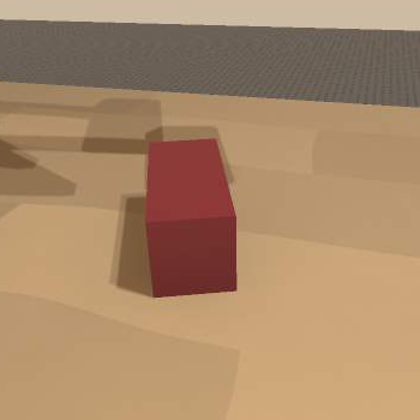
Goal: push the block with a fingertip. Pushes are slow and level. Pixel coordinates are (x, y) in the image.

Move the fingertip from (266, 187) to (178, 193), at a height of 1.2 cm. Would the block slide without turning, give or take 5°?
No.
